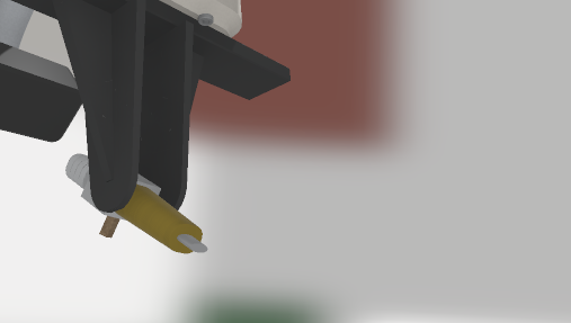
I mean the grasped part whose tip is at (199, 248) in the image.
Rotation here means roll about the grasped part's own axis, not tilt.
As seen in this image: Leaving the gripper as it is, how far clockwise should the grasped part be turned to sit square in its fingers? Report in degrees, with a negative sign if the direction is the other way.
-5

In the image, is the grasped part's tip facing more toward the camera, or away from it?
Toward

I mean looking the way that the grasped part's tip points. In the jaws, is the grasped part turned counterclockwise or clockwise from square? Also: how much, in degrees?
Counterclockwise, 5°
